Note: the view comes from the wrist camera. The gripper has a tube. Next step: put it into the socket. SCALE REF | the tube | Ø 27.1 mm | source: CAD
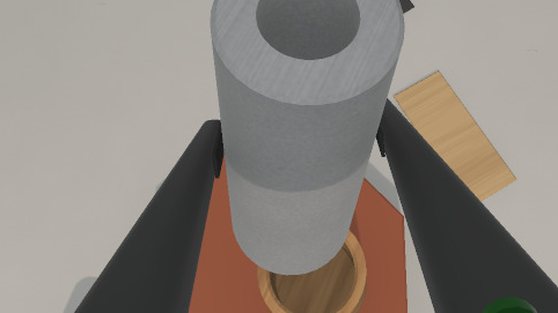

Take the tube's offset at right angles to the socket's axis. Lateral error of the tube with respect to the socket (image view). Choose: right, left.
Right

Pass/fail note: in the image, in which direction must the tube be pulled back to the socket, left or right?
Left

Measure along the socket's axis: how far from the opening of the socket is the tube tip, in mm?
Can't tell exactly when looking along the axis: about 60 to 86 mm. A side view would help.
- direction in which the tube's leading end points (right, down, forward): [-0.06, 0.58, 0.81]

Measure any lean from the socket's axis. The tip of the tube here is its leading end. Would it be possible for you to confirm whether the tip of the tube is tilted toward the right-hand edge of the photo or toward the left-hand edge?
It is tilted toward the left-hand edge.

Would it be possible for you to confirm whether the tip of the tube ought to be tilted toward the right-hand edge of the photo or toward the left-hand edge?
It ought to be tilted toward the right-hand edge.
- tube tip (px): (291,214)
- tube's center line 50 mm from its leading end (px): (299,113)

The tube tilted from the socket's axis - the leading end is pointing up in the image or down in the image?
down

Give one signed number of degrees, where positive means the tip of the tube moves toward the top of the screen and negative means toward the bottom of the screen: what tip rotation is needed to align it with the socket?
6
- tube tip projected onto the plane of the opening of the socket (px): (315,272)
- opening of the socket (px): (311,270)

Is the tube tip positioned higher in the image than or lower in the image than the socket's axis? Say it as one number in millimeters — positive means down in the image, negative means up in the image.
0.8

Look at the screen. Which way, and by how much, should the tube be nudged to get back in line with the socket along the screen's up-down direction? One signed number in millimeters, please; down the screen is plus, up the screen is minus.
-0.8 mm
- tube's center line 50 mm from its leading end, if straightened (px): (262,144)
